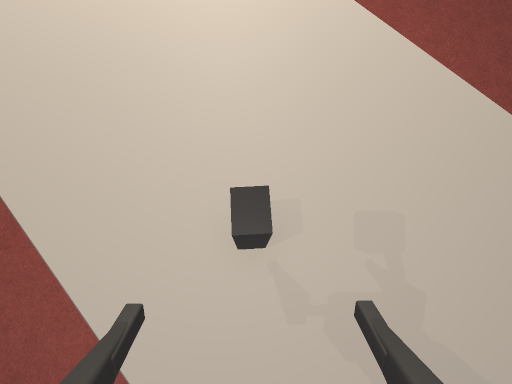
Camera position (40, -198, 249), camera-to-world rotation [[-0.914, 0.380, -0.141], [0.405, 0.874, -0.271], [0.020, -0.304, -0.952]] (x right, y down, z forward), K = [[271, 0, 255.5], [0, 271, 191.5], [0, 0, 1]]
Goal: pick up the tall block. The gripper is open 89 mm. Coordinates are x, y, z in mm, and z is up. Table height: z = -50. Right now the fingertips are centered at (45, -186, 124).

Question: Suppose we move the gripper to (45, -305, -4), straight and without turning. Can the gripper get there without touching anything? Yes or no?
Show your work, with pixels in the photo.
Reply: Path of the gripper's tip: (250, 309) to (202, 177)
Height above the table: 174 mm to 46 mm
After 107 mm, a finger hits the tall block at (271, 213).
Answer: No

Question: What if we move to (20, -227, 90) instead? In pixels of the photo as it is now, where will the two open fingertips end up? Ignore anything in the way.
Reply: (187, 218) and (336, 217)

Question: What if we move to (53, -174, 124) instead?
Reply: (134, 349) and (352, 346)
